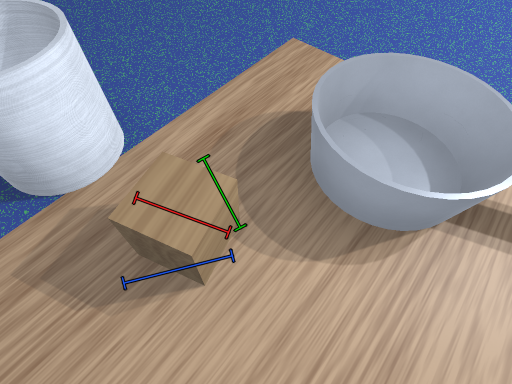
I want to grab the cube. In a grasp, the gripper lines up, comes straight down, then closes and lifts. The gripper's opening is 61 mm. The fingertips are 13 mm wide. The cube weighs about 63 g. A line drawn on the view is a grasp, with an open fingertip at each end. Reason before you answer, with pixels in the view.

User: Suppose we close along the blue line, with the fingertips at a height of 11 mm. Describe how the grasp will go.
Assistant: Open fingertips: [123, 283] and [232, 255]
Way in: clear.
The fingers overlap it by 36 mm from their tips.
They meet a corner or a slope.
That's too steep for friction to hold.
Answer: It slips out as the fingers close.
